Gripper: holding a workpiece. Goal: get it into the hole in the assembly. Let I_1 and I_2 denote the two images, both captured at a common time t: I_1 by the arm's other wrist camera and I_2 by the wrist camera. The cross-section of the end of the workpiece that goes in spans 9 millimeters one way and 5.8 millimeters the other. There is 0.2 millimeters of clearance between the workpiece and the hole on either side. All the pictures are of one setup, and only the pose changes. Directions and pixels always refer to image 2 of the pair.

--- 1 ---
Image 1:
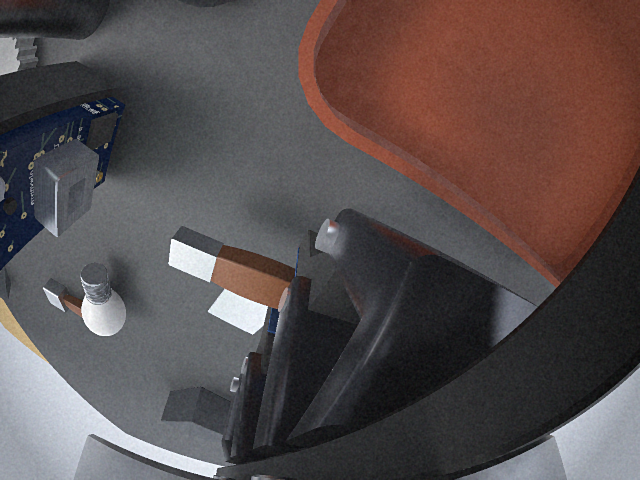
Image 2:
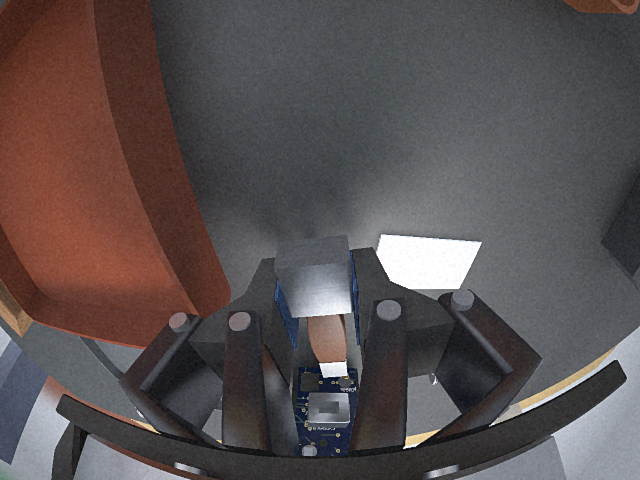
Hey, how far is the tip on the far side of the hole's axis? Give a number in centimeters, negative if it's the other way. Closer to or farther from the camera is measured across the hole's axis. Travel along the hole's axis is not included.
0.50
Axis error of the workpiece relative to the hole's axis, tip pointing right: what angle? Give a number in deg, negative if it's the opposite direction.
11
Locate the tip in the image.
x=335, y=370

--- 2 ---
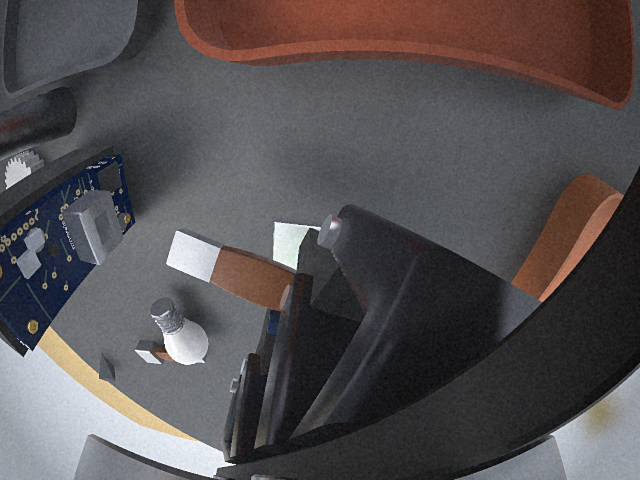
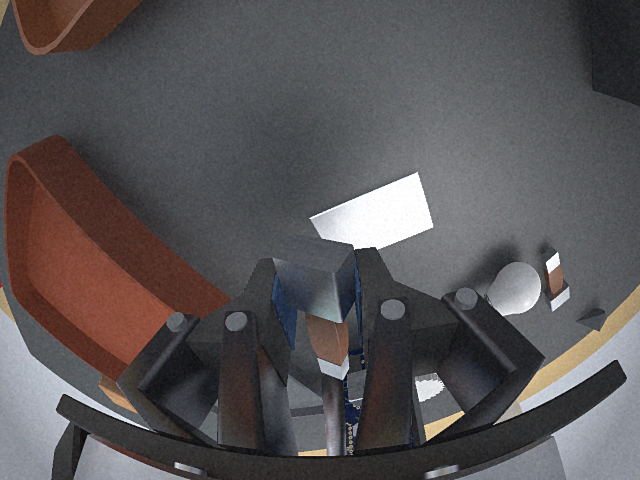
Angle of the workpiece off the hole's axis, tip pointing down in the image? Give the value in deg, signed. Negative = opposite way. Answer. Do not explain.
0
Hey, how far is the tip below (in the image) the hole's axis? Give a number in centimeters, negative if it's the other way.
0.58
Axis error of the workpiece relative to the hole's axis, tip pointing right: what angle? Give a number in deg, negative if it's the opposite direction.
-20
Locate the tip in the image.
x=335, y=370
